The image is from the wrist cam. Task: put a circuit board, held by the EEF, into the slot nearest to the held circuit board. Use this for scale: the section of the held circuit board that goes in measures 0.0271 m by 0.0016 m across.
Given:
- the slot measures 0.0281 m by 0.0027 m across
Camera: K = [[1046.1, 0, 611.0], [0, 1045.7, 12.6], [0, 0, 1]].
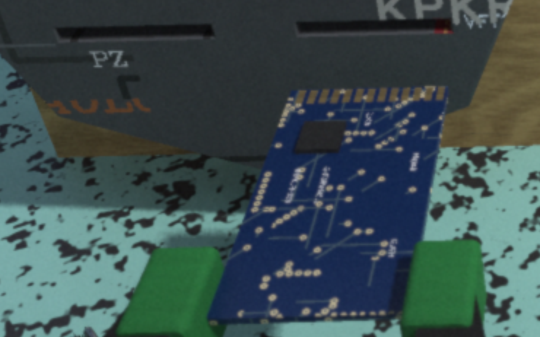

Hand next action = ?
Move the circuit board 3 mm left and 3 mm towards the camera. Then guide it straight in.
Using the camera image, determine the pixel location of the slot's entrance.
x=373, y=27
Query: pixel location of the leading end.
x=370, y=91
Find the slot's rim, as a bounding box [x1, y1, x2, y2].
[295, 19, 451, 35]
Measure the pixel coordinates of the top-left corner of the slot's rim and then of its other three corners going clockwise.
x=295, y=23, x=450, y=19, x=451, y=31, x=298, y=35
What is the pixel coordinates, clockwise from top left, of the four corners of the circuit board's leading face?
x=291, y=89, x=448, y=85, x=448, y=92, x=293, y=96
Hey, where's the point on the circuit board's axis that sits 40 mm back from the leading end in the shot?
x=323, y=264
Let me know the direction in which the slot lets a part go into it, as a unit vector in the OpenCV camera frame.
[-0.02, -0.56, 0.83]
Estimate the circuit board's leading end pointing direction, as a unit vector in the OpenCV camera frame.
[-0.02, -0.56, 0.83]
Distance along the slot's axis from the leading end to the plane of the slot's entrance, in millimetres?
14 mm
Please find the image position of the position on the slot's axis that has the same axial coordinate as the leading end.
x=360, y=72
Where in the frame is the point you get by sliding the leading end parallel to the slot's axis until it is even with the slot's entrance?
x=383, y=45
